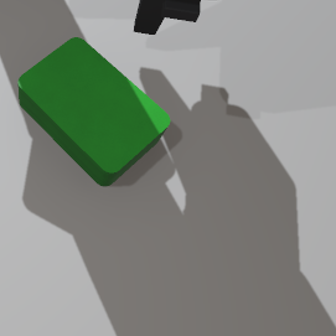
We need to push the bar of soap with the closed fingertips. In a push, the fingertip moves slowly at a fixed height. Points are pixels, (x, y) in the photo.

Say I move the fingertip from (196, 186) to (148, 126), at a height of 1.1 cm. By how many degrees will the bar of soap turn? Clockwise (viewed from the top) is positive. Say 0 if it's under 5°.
-11
